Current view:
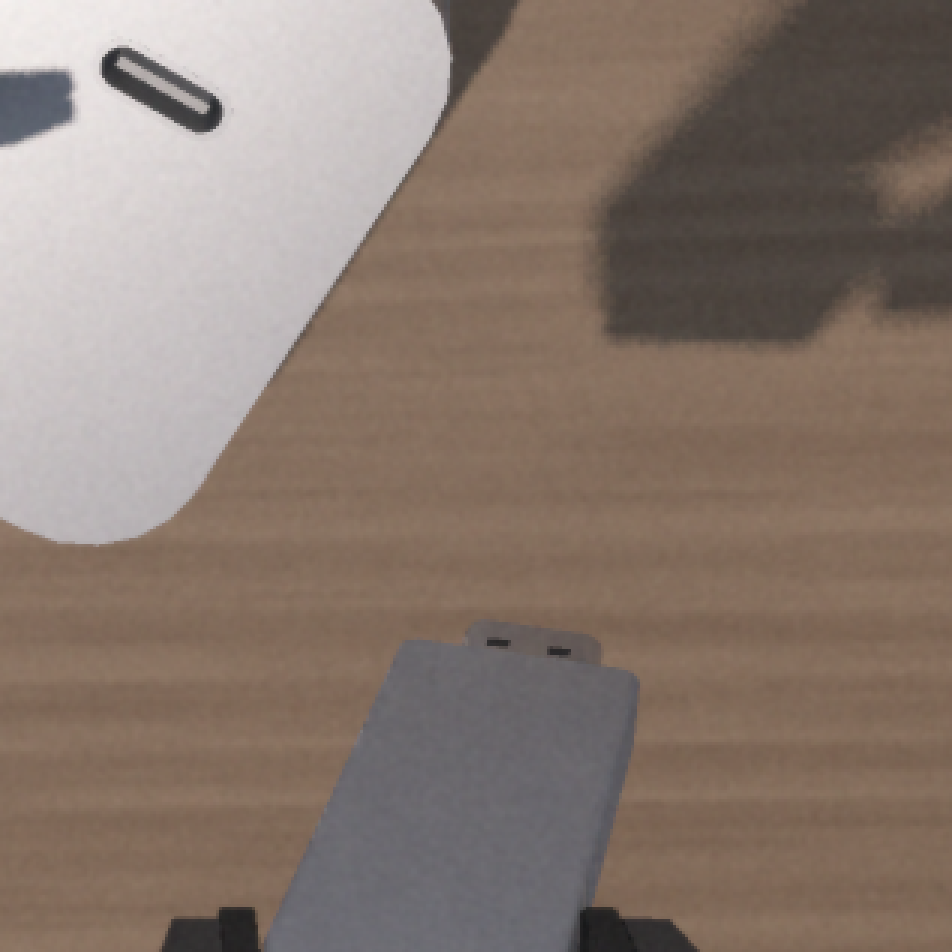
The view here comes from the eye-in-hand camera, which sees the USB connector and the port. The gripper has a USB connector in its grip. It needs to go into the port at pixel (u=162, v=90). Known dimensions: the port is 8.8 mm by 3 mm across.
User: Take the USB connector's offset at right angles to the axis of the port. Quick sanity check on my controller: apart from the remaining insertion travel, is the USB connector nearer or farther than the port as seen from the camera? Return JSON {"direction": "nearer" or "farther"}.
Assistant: {"direction": "farther"}

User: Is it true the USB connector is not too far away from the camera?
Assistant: No

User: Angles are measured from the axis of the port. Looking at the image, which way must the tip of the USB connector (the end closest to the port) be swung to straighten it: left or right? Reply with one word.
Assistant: left

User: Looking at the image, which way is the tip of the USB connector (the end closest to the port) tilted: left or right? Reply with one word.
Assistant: right

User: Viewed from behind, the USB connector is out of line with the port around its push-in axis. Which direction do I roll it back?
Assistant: Clockwise

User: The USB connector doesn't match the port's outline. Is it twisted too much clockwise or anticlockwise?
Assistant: anticlockwise

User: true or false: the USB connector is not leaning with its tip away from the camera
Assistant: false

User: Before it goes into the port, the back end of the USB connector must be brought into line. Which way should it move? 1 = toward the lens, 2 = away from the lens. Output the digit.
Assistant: 2

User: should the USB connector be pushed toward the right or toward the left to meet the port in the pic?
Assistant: toward the left

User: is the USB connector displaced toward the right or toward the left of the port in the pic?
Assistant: toward the right
